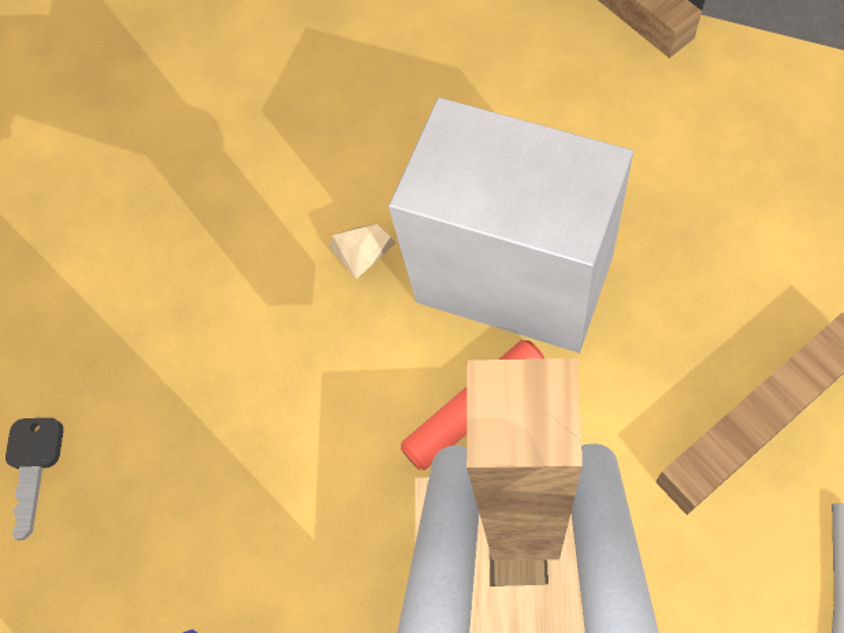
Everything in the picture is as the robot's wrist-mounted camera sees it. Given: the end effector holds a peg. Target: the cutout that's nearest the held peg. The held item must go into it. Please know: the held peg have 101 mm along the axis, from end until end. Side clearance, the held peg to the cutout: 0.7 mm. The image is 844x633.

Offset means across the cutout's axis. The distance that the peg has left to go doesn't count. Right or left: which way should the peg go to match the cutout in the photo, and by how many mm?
Left, 2.5 mm
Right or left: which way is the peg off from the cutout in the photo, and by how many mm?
Right, 2.5 mm
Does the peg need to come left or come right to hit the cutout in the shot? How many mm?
Left, 2.5 mm
